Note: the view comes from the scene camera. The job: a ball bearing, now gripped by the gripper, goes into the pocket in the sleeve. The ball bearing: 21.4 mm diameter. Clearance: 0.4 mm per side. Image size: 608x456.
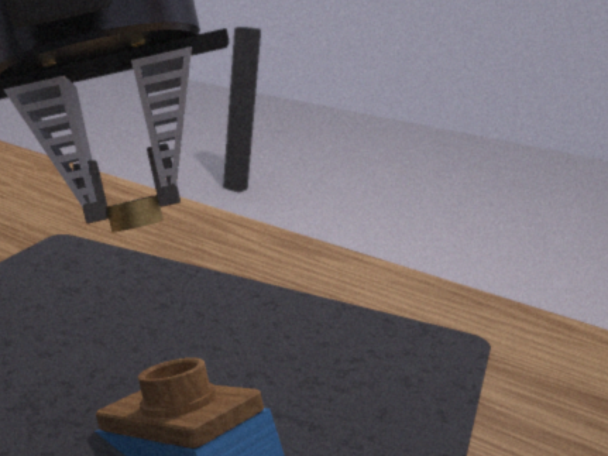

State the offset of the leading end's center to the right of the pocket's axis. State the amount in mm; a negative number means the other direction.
0
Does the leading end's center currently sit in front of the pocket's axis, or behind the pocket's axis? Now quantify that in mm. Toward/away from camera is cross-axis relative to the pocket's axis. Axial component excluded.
Can't tell exactly from this view: somewhere between 6 mm in front and 4 mm behind. A closer look or another angle would help.
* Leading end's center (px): x=137, y=226
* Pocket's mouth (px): x=170, y=368
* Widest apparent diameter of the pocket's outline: 54 px
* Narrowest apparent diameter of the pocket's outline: 13 px
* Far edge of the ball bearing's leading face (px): x=137, y=224
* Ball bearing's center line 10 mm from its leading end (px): x=131, y=202
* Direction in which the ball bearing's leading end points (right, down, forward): [0.22, 0.97, 0.09]
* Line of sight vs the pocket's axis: 76°
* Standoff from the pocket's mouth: 60 mm
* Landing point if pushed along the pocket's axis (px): x=170, y=368
